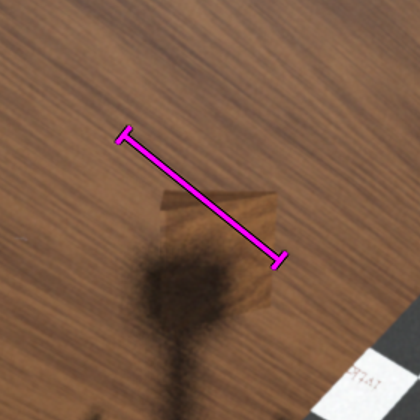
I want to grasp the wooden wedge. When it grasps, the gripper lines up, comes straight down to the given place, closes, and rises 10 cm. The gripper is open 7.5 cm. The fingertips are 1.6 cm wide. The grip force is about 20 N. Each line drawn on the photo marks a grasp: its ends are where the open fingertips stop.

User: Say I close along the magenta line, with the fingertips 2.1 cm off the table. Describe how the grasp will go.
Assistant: It slips out of the fingers as they lift.
